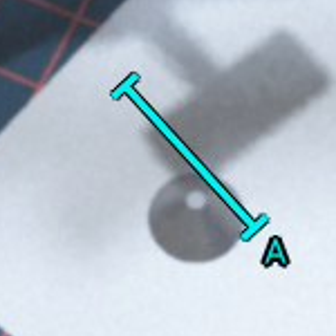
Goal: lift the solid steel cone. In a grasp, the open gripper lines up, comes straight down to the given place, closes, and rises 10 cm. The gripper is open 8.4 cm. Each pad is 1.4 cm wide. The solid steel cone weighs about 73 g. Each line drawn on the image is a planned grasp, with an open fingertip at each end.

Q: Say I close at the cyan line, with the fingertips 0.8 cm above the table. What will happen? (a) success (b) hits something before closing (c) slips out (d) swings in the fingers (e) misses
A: c
